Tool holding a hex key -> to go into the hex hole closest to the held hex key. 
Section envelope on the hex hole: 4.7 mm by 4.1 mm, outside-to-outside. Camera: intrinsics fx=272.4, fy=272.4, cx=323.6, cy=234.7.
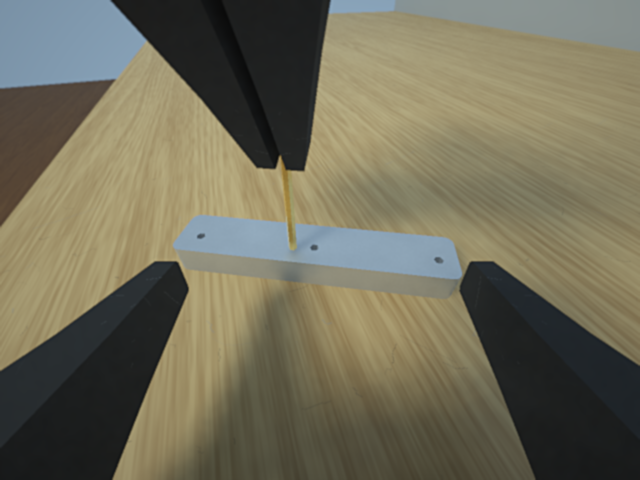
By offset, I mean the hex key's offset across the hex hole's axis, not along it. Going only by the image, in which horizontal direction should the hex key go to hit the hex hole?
Rightward
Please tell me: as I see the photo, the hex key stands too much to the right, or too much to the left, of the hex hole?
Too much to the left
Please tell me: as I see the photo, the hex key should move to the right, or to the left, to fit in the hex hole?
To the right
